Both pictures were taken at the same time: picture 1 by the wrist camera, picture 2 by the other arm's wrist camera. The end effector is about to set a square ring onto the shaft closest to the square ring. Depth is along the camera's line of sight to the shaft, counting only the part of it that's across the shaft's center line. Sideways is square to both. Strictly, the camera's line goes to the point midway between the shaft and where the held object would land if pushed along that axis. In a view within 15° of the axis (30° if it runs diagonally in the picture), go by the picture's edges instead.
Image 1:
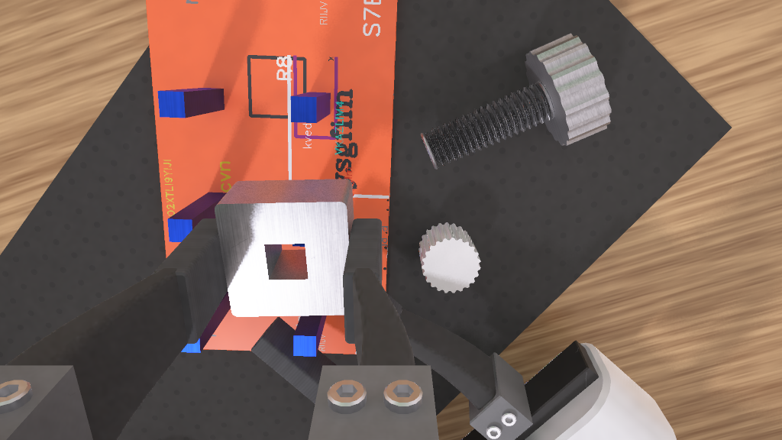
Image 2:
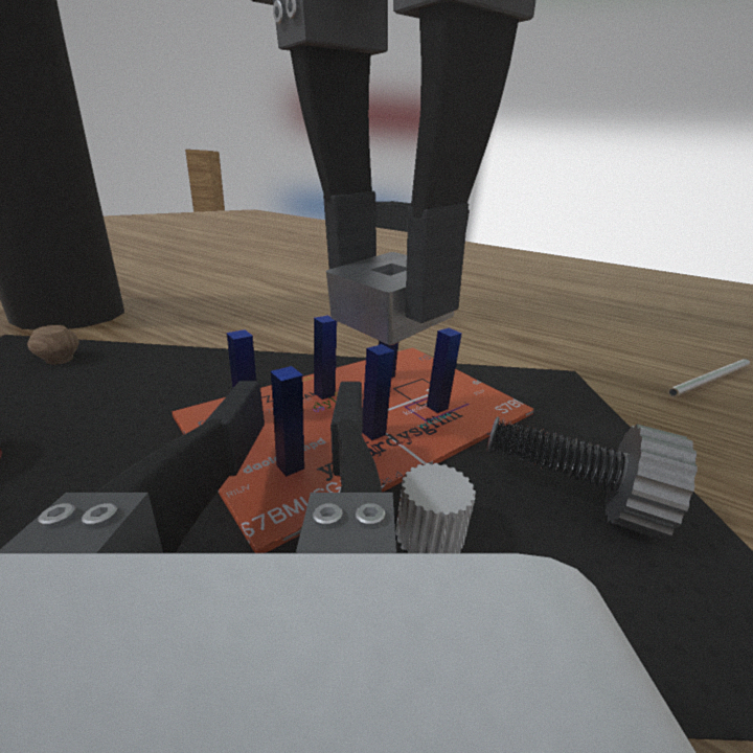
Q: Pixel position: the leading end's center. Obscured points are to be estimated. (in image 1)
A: (298, 233)

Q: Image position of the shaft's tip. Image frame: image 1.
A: (304, 235)

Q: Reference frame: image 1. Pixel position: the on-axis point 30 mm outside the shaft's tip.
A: (288, 264)

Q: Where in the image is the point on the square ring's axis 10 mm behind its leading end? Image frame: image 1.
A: (292, 247)

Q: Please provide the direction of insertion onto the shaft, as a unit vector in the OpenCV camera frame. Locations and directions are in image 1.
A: [0.00, -0.27, 0.96]

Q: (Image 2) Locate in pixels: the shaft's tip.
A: (380, 349)

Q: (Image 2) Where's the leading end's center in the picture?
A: (391, 317)

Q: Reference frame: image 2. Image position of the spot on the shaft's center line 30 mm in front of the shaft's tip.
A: (385, 278)

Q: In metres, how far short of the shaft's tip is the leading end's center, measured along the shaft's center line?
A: 0.014 m

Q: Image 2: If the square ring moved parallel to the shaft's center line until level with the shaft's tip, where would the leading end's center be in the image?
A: (389, 347)

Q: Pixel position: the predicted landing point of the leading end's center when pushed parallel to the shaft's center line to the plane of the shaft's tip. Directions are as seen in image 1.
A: (304, 222)

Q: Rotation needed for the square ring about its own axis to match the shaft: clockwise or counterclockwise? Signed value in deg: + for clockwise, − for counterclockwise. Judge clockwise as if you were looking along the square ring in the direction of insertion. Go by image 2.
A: 4

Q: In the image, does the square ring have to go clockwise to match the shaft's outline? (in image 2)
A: Yes.

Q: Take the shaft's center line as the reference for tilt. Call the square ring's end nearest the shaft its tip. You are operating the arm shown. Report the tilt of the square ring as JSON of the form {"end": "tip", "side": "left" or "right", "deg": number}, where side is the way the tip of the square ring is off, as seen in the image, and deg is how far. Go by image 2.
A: {"end": "tip", "side": "right", "deg": 6}

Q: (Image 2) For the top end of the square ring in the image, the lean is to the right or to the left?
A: left

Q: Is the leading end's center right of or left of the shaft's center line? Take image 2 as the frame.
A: right

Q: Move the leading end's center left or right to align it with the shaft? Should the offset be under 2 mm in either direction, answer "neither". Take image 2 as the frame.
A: left

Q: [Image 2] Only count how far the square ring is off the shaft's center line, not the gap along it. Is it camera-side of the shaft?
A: No.

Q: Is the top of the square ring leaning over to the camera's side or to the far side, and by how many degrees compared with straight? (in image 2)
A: To the camera's side, 5 degrees.

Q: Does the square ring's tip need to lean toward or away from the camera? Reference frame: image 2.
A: It needs to lean toward the camera.
